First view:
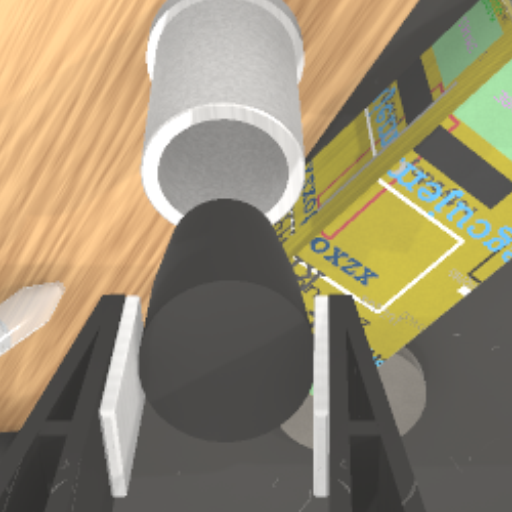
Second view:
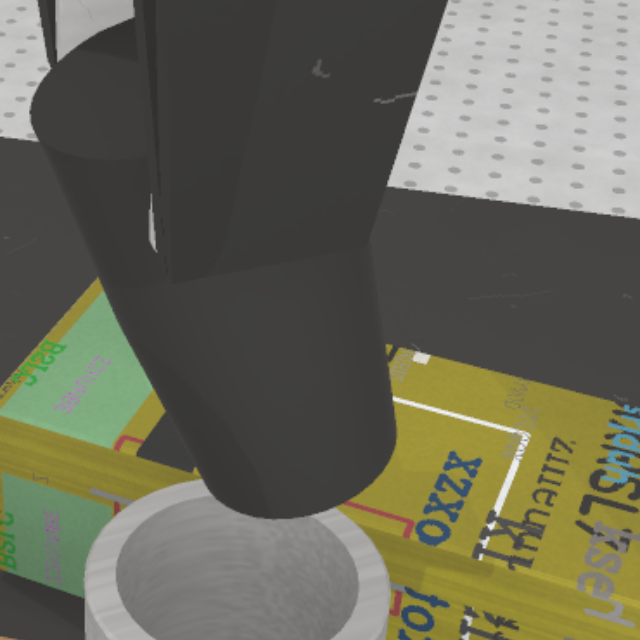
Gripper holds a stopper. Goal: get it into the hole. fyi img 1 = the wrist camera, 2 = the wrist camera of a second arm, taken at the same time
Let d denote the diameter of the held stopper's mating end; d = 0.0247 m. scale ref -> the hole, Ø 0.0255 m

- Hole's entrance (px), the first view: (223, 174)
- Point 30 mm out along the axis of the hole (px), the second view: (248, 342)
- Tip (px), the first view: (224, 250)
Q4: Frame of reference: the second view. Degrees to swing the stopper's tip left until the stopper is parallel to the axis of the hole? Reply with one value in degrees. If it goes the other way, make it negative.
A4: +16
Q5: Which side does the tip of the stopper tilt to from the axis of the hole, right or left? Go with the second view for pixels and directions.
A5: Right
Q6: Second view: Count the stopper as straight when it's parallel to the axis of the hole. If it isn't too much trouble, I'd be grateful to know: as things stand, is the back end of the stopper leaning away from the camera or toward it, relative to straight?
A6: Toward
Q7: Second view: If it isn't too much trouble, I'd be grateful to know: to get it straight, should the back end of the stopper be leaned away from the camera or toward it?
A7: Away
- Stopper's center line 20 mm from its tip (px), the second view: (247, 292)
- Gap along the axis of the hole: 16.1 mm
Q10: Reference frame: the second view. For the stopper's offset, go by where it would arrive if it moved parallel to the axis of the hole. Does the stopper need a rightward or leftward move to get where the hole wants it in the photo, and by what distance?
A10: Leftward, 5.3 mm
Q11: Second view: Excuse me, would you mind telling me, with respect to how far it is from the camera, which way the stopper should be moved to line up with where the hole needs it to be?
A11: Nearer the camera
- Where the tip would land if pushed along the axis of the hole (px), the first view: (225, 198)
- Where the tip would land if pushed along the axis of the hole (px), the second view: (288, 563)
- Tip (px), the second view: (296, 444)
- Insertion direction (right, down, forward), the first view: [-0.06, -0.55, 0.83]
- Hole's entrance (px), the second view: (236, 574)
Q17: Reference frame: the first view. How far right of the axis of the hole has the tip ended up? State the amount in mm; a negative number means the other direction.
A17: +0.4
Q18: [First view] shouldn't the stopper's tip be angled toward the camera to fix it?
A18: yes
